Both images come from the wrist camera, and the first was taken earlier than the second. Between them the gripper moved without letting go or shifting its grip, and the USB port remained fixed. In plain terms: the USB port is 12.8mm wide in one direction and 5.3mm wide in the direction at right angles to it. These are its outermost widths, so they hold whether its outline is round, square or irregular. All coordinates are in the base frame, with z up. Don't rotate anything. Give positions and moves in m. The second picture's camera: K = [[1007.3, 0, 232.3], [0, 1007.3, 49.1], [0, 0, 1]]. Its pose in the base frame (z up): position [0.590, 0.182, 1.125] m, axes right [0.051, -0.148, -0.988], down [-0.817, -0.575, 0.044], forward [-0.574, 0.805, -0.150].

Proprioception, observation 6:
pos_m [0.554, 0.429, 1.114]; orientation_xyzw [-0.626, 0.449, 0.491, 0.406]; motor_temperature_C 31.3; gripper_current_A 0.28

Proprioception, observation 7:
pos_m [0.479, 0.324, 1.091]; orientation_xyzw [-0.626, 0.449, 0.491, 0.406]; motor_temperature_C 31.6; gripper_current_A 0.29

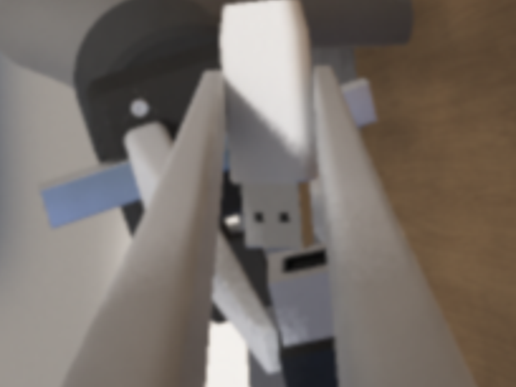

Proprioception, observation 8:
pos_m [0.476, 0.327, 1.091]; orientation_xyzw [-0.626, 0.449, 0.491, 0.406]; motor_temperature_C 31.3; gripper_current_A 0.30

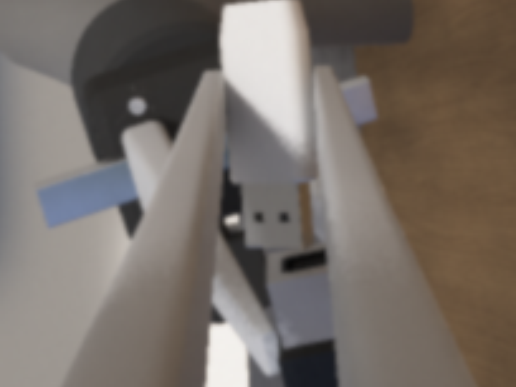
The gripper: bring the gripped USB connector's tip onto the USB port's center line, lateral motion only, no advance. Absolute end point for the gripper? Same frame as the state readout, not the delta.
[0.477, 0.328, 1.085]
